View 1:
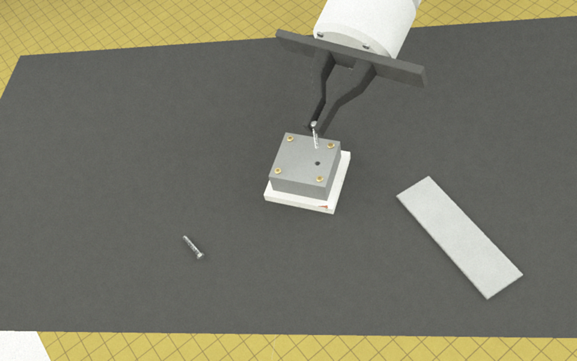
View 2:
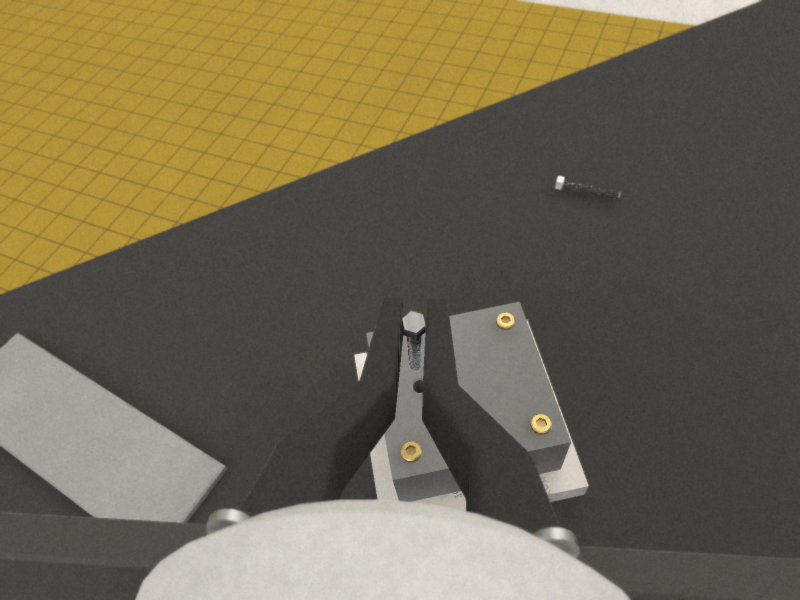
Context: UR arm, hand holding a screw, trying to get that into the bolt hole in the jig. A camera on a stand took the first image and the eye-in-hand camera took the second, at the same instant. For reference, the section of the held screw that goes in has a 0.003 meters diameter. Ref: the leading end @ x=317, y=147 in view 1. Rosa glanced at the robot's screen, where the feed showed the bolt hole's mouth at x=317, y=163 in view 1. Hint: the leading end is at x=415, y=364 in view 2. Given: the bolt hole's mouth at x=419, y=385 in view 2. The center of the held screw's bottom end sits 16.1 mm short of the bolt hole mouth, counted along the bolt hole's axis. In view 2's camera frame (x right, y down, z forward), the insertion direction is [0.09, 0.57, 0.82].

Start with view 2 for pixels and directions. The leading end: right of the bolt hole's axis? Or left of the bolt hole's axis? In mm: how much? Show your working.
Leading end at x=415, y=364, bolt hole at x=419, y=385
Gap along the axis ≈ 16.1 mm
Pushed straight in, it lands at x=419, y=395
Its miss has a component of 1.5 px left
Scale that way ≈ 4.0 px/mm
Offset = 1.5 / 4.0 = 0.4 mm
Answer: 0.4 mm left
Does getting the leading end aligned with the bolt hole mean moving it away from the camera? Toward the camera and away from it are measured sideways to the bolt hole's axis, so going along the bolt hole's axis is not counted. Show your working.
View 2: leading end at x=415, y=364, bolt hole at x=419, y=385
View 1: leading end at x=317, y=147, bolt hole at x=317, y=163
Let g be the gap along the axis, d the offset away from view 2's camera, and s the offset to the right in view 2
s ≈ -0.4 mm
In view 2 it looks 4.8 mm out along the axis: 0.45 g + 0.89 d = 4.8
In view 1 it looks 11.1 mm out along the axis: 0.58 g - 0.72 d + 0.38 s = 11.1
Solving: g = 16.0 mm, d = -2.7 mm
Answer: yes
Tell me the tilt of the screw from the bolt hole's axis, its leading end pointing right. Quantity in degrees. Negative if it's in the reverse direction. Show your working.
Leading end at x=415, y=364
20 mm back along its center line: x=413, y=327
If it were straight, that would be at x=408, y=316
The difference has a component of 4.2 px right
At about 5.05 px/mm, that's 4.2 / 5.05 = 0.8 mm
Its top leans asin(0.8 / 20) = 2° that way, so its leading end points left
Answer: -2
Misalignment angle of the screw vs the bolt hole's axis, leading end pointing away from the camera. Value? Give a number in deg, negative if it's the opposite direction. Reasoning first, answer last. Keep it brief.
If it were straight, the screw would be seen about 29° from end-on
It's seen about 21° from end-on
Its top leans 29 - 21 = 8° toward the camera, so its leading end points away from the camera
Answer: 8
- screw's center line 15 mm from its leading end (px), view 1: x=315, y=131
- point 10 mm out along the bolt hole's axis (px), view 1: x=316, y=155
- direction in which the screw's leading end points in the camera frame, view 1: [0.13, 0.65, 0.75]
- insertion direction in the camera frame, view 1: [0.14, 0.54, 0.83]
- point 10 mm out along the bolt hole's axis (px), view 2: x=417, y=367
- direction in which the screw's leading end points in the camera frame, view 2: [0.03, 0.46, 0.89]
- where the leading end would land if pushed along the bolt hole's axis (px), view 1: x=319, y=160
